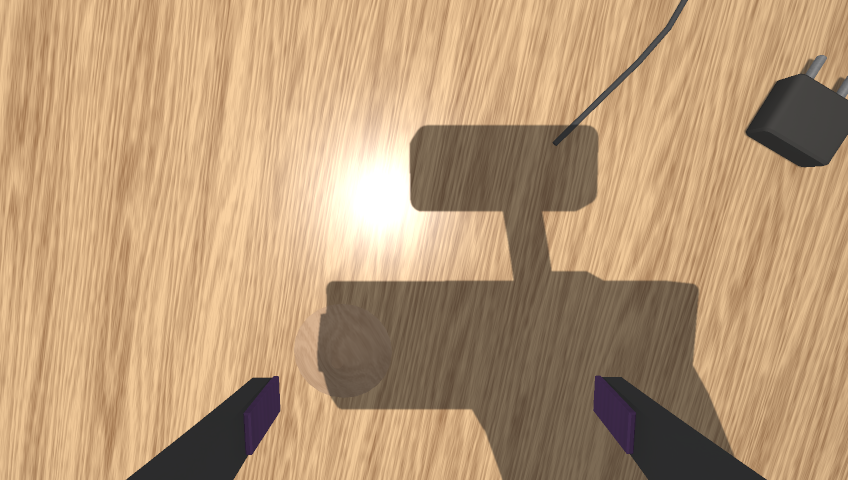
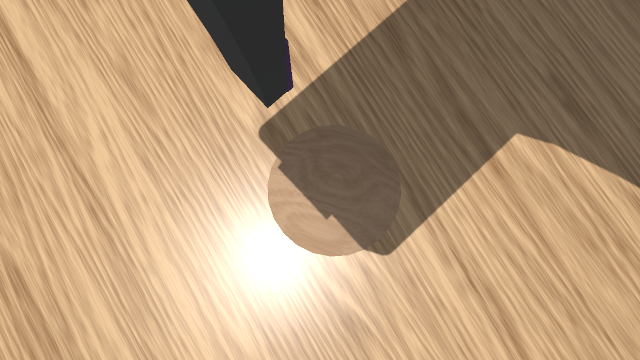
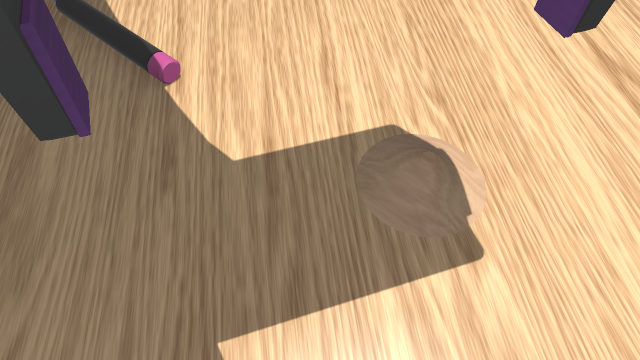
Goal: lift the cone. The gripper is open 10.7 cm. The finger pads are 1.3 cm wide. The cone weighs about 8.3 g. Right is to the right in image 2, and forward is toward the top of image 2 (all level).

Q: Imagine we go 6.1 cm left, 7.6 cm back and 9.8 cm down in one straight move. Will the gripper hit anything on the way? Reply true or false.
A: true
